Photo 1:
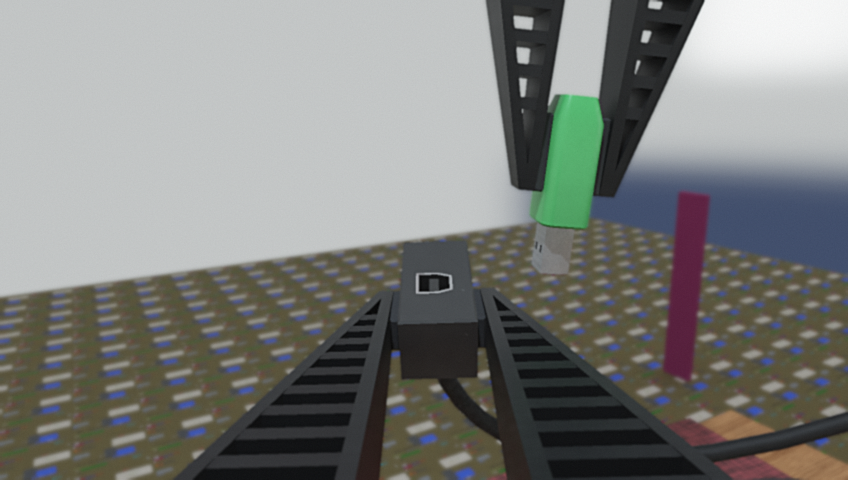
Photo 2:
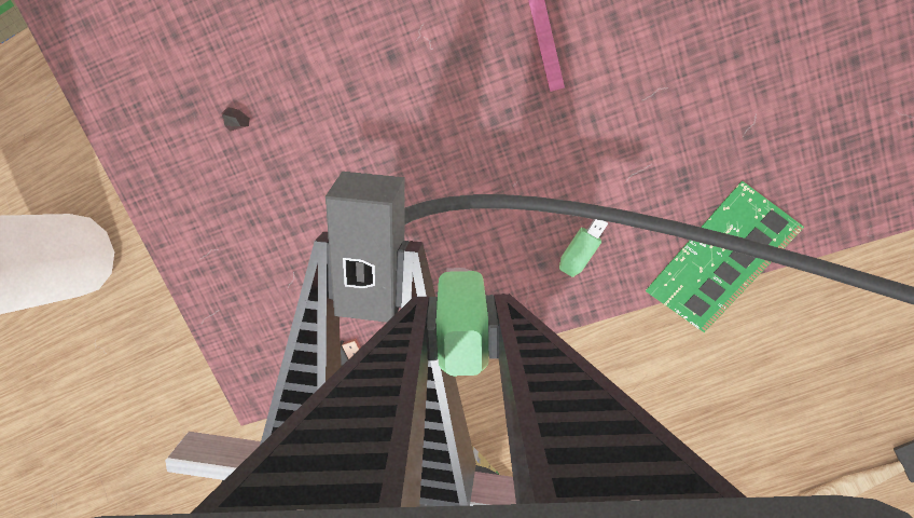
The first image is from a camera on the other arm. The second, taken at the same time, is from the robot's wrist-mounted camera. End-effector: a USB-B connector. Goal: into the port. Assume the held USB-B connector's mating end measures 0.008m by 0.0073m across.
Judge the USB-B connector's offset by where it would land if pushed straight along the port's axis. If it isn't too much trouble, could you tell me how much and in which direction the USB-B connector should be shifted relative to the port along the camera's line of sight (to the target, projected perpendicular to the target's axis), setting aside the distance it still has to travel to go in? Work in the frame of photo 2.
9.9 mm away from the camera
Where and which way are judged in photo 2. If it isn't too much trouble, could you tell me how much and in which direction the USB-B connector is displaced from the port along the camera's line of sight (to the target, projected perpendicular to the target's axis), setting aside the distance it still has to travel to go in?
9.9 mm toward the camera
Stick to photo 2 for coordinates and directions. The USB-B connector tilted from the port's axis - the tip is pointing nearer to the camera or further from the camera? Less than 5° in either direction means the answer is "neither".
further
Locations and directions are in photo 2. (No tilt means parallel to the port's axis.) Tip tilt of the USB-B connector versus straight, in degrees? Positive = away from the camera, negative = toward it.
+15°
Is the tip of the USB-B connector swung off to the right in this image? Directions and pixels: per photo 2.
No.
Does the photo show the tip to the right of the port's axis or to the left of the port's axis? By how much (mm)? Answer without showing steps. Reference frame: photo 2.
right, 26.7 mm
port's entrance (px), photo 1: (434, 282)
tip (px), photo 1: (549, 270)
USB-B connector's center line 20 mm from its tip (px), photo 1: (561, 189)
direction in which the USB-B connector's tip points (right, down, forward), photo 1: [-0.09, 0.97, 0.22]
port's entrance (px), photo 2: (359, 273)
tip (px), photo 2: (461, 281)
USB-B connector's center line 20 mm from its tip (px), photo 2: (461, 311)
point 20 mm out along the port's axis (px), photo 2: (338, 318)
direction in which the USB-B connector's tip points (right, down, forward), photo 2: [-0.01, -0.32, 0.95]
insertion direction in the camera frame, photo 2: [0.14, -0.53, 0.84]
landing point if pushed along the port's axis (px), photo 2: (461, 278)
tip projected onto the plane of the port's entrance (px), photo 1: (549, 274)
